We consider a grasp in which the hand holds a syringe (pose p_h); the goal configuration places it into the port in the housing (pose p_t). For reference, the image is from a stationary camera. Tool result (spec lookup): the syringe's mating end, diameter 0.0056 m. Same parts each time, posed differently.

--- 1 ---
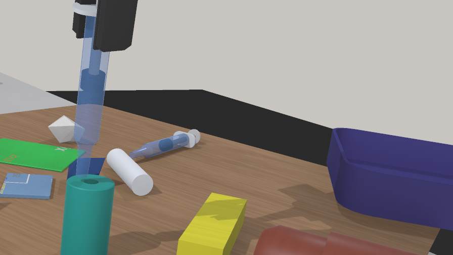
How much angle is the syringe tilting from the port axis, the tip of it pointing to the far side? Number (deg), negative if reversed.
14
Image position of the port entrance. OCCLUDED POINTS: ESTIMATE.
(91,181)
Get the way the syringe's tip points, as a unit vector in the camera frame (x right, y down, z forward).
[-0.21, 0.88, 0.43]

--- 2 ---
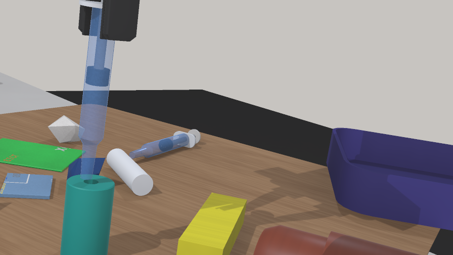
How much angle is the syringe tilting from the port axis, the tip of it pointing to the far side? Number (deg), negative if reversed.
3
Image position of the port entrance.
(91,181)
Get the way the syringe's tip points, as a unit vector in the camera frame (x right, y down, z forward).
[-0.17, 0.95, 0.25]
